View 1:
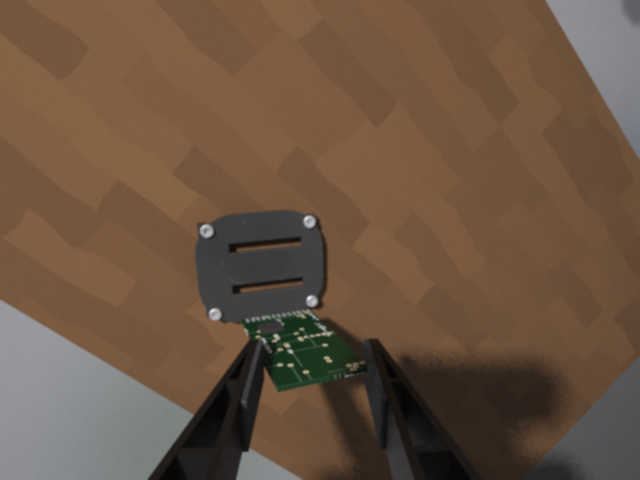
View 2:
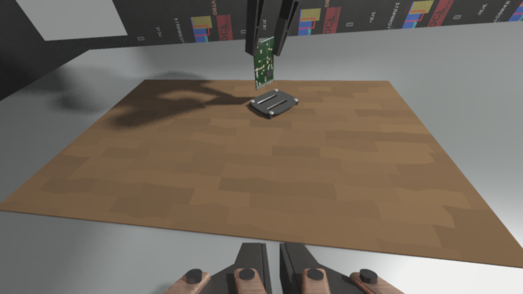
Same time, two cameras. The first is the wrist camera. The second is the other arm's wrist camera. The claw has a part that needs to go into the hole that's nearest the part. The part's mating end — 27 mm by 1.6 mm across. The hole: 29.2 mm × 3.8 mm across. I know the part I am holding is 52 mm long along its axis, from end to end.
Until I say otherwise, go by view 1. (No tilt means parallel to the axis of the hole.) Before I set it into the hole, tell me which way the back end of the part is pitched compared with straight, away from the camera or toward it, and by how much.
Toward the camera by 3°

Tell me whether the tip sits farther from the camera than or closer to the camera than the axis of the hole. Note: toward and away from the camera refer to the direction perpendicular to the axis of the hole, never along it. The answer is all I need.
Farther

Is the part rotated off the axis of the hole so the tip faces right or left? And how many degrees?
7 degrees left

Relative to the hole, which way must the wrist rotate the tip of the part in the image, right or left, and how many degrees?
Right, 7 degrees
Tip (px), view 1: (276, 315)
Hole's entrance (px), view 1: (268, 286)
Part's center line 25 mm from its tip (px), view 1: (295, 340)
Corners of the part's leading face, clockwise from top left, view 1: (241, 319), (309, 308), (309, 312), (241, 323)
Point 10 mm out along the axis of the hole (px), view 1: (272, 295)
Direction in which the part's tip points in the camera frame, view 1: [-0.35, -0.17, 0.92]
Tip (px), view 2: (264, 85)
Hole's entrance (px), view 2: (267, 99)
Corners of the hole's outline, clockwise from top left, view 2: (258, 102), (275, 94), (277, 95), (260, 104)
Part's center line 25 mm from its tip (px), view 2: (264, 66)
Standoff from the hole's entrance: 16 mm
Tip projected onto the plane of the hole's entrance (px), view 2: (264, 97)
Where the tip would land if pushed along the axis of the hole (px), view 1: (269, 299)

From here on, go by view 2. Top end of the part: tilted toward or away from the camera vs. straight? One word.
toward
